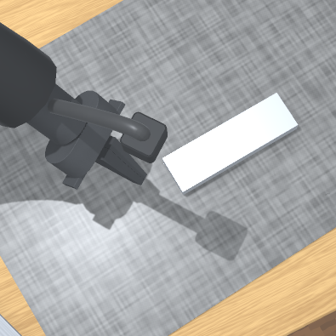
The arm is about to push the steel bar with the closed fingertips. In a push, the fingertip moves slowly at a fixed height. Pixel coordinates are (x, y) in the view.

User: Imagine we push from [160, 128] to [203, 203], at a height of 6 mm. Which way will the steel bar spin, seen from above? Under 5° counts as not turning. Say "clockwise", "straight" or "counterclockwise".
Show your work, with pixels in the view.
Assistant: In the view, it goes mostly down.
The center of mass is at [230, 143].
The push's line passes left of the center of mass.
Pushing down, left of the center of mass, turns it counterclockwise.
Answer: counterclockwise
